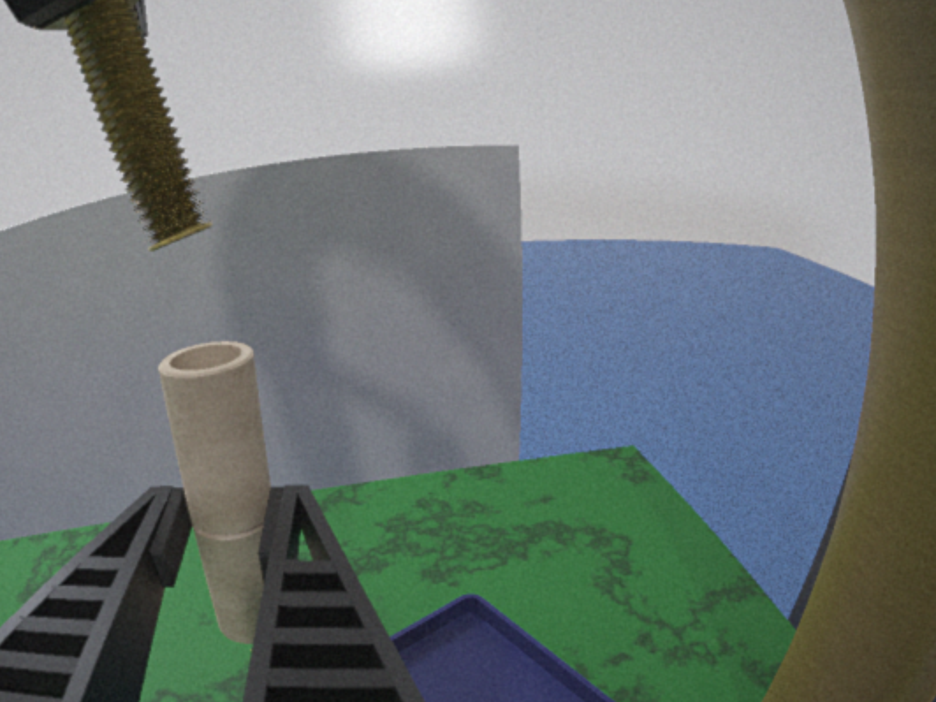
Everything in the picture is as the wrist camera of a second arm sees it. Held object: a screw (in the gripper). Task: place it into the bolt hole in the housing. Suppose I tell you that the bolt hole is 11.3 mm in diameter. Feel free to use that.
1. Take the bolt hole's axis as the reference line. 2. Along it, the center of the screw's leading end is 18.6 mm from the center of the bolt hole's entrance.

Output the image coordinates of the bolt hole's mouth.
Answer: (205, 356)
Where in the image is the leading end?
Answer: (181, 239)
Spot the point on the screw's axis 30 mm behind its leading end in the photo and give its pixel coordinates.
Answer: (111, 51)
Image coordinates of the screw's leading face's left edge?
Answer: (149, 252)
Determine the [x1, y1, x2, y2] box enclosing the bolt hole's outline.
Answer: [169, 344, 242, 370]
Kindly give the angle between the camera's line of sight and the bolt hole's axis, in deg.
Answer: 72 degrees
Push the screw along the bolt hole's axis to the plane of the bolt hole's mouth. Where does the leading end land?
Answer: (198, 362)
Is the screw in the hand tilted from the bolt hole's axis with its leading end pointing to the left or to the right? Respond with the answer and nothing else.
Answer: right
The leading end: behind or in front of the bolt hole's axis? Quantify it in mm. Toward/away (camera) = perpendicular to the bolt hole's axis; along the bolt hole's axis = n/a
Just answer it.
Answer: in front, 2 mm
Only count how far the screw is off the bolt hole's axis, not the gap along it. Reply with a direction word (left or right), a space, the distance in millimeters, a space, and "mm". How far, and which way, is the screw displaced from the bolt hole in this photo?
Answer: left 1 mm
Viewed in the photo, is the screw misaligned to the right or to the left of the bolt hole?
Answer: Left
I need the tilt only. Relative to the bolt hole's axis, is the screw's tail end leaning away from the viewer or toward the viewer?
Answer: away
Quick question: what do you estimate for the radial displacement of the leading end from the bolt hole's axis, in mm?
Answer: 2 mm
